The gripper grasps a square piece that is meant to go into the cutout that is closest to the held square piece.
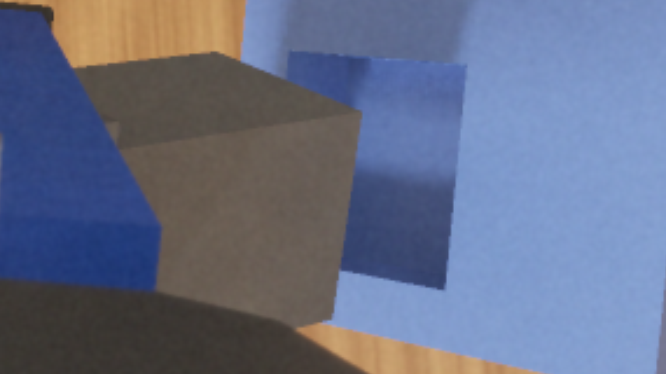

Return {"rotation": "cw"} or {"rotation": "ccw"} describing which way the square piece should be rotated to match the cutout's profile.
{"rotation": "ccw"}
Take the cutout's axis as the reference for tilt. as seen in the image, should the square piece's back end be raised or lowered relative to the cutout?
it should be raised.
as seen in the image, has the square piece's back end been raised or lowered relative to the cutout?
it's been lowered.
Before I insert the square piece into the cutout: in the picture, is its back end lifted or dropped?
Dropped
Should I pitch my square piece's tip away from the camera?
Yes.
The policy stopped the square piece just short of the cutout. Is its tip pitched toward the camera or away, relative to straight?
Its tip is pitched toward the camera.
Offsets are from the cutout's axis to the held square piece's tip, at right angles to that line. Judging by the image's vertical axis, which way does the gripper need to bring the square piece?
Up
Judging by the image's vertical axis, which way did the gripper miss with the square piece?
Down
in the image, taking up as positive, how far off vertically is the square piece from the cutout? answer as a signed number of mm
-2 mm
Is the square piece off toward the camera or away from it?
away
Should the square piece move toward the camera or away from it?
toward
